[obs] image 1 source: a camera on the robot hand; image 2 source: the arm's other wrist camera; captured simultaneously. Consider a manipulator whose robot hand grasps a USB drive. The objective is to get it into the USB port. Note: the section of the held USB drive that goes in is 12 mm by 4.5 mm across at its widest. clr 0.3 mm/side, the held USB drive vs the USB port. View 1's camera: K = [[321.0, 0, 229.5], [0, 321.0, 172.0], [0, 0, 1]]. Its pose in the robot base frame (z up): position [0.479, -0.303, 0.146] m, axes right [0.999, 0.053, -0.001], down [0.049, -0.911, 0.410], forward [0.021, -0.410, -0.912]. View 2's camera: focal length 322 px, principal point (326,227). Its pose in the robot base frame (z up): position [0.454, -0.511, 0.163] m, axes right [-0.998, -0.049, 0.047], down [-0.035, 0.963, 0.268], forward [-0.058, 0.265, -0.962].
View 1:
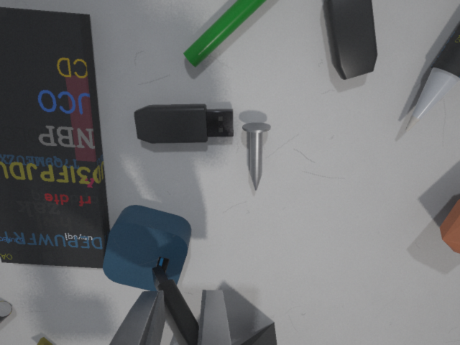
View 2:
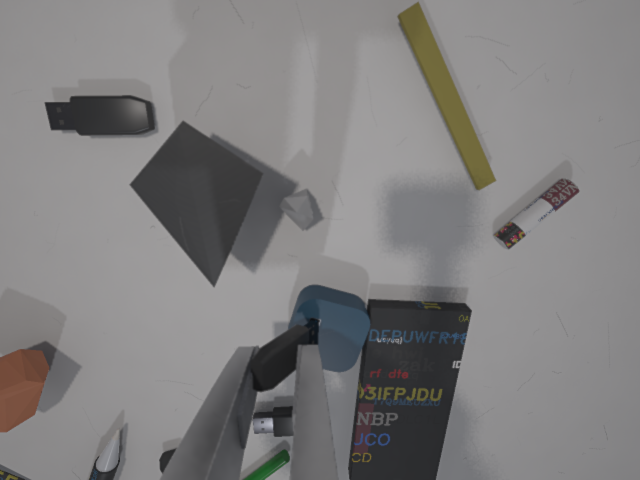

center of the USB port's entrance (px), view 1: (161,267)
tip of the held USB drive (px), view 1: (157,274)
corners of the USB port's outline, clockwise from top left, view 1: (159,256), (169,259), (163,277), (153,275)
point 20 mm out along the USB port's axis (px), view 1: (152,297)
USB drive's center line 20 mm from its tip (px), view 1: (172,305)
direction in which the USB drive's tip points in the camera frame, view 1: [-0.52, -0.47, 0.71]
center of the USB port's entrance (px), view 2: (312,329)
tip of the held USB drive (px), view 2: (315,332)
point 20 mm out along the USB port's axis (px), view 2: (312,354)
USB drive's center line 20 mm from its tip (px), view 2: (292,349)
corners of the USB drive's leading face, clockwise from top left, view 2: (311,319), (319,321), (318,344), (311,342)
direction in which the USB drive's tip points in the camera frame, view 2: [0.49, -0.10, 0.87]
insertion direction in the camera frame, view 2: [-0.05, -0.27, 0.96]
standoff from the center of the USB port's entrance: 4 mm
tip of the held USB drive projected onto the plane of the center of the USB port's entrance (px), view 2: (314,327)
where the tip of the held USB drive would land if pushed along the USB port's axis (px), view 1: (158,268)
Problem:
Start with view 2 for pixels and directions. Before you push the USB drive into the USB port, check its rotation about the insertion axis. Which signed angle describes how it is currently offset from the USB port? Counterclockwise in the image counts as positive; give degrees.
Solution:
+18°
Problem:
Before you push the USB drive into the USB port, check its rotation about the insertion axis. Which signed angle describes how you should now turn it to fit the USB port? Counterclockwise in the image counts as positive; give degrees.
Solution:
-18°
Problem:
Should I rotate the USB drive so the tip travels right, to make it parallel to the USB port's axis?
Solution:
no
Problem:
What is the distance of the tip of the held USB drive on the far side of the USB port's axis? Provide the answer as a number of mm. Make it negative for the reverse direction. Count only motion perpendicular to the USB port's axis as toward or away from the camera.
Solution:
-1
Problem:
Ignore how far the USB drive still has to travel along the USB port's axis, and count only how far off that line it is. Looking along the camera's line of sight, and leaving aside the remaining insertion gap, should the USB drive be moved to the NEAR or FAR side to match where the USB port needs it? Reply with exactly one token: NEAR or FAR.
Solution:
FAR
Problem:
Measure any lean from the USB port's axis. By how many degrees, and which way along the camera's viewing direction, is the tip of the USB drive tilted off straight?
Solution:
9° away from the camera
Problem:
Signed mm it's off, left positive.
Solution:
-1 mm
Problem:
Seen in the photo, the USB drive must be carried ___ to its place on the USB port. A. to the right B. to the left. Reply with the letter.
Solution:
B
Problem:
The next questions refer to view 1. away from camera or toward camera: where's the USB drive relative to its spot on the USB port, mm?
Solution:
away from camera, 1 mm
